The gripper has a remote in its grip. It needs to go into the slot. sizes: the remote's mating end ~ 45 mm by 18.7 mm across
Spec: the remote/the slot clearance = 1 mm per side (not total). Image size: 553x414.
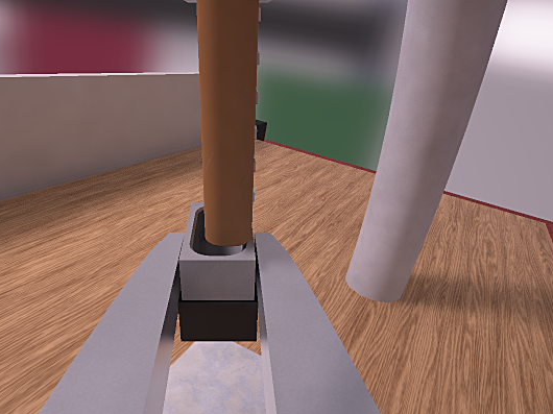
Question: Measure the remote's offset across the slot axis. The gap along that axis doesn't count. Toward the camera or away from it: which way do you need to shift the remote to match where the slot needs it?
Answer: Toward
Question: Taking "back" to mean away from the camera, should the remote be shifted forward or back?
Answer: forward
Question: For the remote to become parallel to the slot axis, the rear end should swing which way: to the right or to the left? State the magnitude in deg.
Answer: 0 degrees
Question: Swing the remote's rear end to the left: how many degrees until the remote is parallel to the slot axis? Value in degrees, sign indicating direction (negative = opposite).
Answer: 0
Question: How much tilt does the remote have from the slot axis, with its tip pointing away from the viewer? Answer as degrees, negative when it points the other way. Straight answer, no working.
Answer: 0
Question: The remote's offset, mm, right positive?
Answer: 4.1 mm
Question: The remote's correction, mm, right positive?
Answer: -4.1 mm
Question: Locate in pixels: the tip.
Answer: (228, 221)
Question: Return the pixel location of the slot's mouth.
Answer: (219, 227)
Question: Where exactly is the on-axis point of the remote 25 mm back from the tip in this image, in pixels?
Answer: (228, 165)
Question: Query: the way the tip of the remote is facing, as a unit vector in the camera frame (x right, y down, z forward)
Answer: [0.00, 0.86, 0.50]
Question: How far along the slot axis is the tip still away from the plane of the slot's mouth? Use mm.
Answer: 1.3 mm
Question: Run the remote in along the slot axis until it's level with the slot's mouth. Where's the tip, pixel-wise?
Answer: (228, 224)
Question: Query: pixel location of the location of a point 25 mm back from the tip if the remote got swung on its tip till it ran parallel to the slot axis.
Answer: (228, 165)
